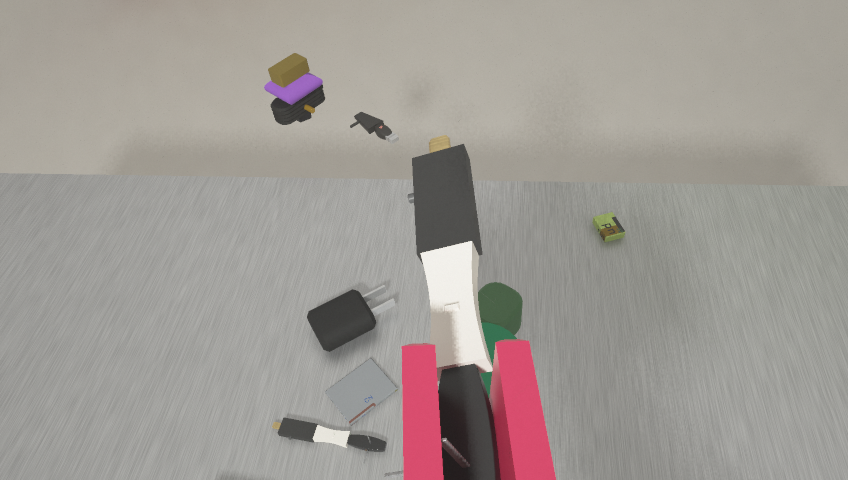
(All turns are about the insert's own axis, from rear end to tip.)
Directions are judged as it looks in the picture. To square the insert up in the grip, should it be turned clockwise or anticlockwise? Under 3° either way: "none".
clockwise
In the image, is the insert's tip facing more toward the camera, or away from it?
away
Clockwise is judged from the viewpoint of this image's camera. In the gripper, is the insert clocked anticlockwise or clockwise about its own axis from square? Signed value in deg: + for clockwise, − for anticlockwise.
-17.6
